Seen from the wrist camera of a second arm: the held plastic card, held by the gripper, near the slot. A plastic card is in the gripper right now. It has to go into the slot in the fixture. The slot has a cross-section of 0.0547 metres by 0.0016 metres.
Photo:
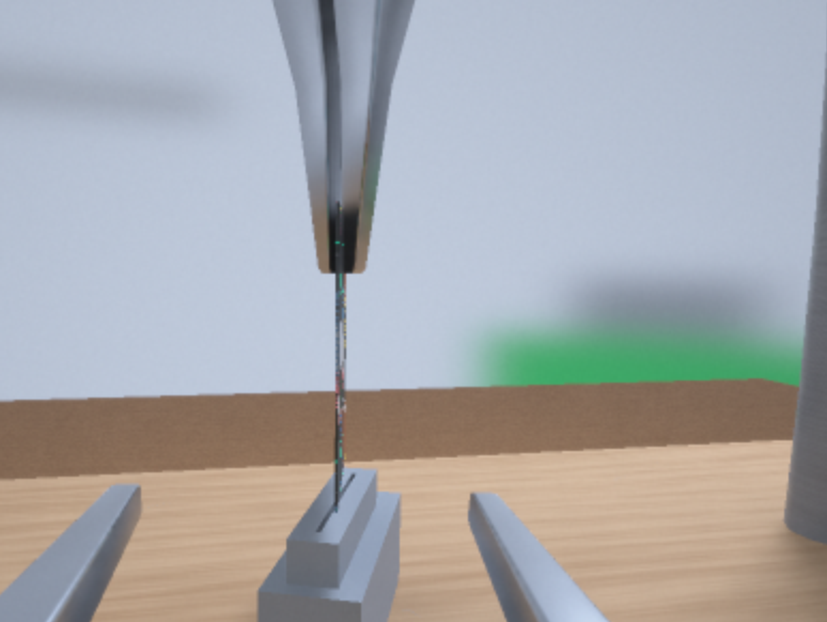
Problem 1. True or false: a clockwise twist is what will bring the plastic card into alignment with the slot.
True

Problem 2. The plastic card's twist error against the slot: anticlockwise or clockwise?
The twist error is anticlockwise.

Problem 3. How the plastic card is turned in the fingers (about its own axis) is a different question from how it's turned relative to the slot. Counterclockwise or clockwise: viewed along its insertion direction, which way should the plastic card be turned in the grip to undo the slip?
It should be turned clockwise in the grip.

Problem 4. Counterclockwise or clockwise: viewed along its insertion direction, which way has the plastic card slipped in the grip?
It has slipped counterclockwise in the grip.

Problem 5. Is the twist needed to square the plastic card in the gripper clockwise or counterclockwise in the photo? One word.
clockwise
